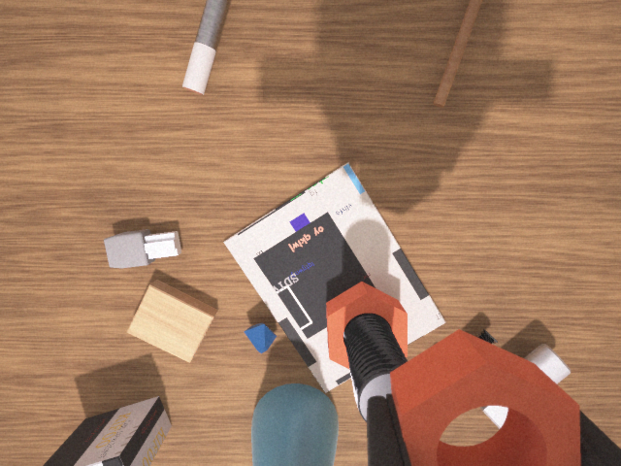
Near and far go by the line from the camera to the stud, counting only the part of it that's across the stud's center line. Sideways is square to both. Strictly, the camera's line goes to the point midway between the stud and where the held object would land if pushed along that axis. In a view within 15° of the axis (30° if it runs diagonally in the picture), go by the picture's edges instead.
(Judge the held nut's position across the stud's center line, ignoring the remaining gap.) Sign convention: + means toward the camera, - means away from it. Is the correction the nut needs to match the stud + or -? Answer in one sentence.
The correction is -.
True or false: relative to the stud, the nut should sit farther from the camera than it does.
True
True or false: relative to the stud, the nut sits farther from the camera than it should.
False
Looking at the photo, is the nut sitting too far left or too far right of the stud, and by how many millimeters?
Too far right, 19.7 mm
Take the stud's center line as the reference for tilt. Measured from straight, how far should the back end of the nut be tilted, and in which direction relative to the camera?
3°, away from the camera
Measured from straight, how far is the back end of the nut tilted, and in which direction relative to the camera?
3°, toward the camera
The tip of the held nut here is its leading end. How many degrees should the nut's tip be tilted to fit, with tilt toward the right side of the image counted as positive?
-3°
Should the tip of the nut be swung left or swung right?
It should be swung left.
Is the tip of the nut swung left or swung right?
It's swung right.
